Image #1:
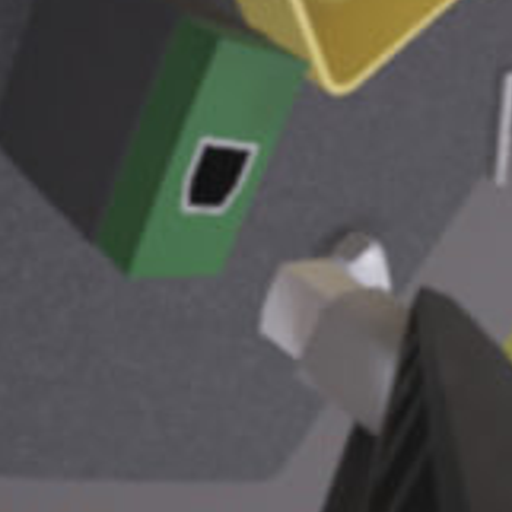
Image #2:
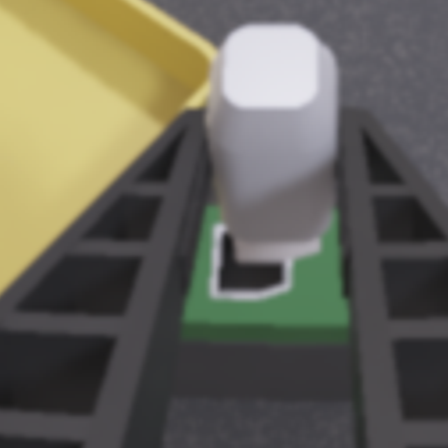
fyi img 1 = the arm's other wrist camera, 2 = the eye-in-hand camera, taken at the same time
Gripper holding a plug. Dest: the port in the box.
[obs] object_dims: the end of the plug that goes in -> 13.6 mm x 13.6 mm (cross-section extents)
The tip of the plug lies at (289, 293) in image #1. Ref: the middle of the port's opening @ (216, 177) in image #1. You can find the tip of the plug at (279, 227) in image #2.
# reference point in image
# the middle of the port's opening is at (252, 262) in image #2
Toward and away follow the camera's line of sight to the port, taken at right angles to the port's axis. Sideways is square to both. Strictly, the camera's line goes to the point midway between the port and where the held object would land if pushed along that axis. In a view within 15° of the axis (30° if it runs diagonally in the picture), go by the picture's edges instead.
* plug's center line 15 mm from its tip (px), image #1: (353, 340)
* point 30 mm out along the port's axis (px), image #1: (314, 253)
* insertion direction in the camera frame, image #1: [-0.73, -0.54, 0.42]
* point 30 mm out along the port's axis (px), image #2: (243, 200)
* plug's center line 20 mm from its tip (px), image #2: (275, 162)
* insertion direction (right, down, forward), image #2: [0.00, 0.56, 0.83]
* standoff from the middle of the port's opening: 33.0 mm
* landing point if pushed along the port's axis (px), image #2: (283, 291)
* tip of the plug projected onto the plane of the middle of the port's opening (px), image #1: (182, 204)
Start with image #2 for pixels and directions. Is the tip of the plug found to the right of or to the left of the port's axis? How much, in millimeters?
right, 5.7 mm
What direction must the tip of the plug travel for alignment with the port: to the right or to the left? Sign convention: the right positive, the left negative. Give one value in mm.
-5.7
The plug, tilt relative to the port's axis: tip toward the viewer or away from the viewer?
toward
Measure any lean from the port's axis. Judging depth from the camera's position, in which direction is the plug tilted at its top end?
Away from the camera's position
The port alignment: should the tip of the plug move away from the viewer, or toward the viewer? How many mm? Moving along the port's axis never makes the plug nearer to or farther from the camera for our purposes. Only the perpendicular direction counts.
away, 7.1 mm
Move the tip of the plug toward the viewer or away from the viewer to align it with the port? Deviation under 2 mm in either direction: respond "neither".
away
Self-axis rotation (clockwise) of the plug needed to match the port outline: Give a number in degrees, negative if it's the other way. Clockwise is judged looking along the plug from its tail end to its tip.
1
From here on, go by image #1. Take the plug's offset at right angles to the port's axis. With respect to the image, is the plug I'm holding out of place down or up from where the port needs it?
down
